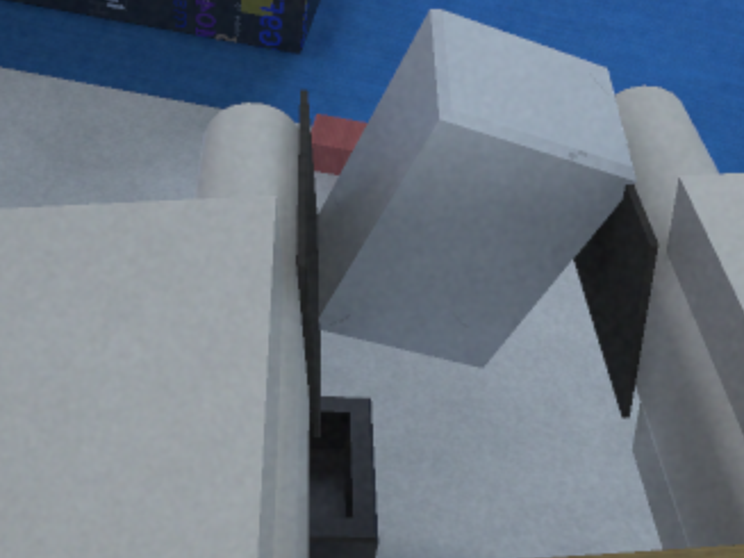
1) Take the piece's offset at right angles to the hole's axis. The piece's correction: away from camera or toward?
Toward the camera.
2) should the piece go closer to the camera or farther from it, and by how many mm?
closer to the camera, 2 mm
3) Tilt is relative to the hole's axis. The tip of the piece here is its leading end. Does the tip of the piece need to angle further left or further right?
Further right
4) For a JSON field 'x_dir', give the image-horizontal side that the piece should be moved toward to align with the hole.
left
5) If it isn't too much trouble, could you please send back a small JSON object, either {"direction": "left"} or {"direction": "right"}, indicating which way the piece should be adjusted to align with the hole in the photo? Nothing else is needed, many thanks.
{"direction": "left"}
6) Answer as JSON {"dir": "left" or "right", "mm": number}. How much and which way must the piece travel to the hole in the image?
{"dir": "left", "mm": 10}
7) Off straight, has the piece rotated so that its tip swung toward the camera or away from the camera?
Away from the camera
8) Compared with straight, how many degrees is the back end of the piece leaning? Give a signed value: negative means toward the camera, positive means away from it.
-4.8°
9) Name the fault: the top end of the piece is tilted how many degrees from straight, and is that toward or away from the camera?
4.8 degrees toward the camera
